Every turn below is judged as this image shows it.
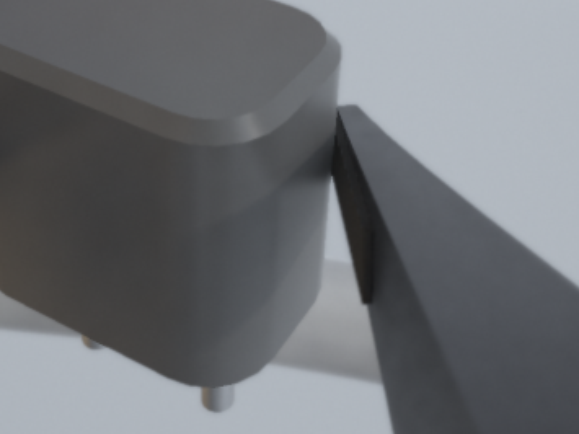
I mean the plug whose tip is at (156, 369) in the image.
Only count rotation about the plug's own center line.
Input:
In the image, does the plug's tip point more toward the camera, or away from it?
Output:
Away
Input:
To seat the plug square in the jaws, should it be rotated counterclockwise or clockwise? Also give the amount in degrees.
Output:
Counterclockwise, 32°
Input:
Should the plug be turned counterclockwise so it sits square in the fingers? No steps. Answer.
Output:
Yes
